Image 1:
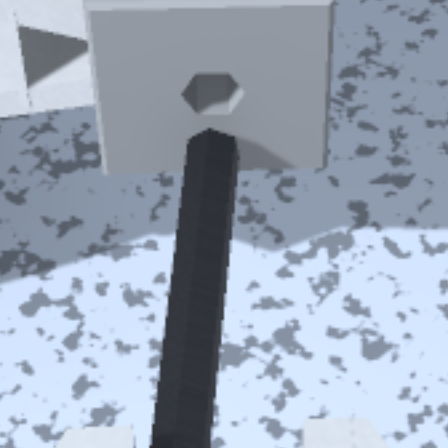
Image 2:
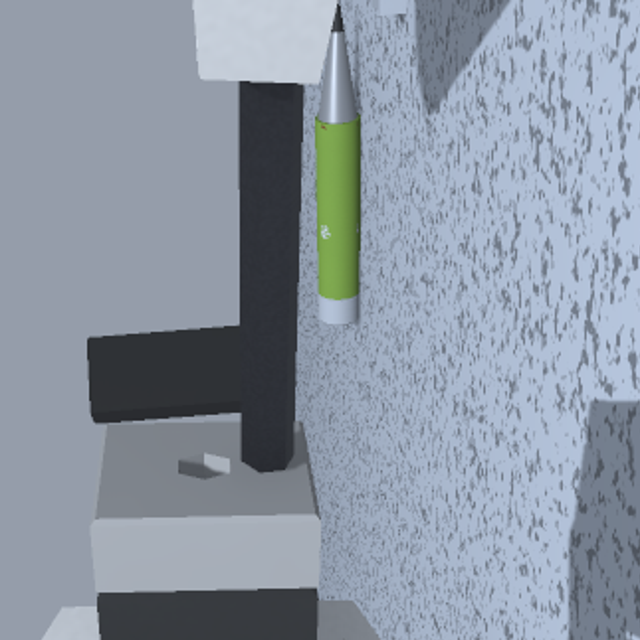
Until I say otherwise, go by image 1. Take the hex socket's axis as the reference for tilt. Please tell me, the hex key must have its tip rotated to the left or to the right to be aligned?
To the left.
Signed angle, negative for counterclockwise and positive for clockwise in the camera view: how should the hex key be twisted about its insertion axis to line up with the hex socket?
-22.2°
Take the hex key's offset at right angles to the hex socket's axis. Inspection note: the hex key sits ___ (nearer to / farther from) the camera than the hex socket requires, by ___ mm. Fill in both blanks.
Farther from, 5 mm
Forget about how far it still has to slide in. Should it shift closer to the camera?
Yes
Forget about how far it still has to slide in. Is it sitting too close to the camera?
No
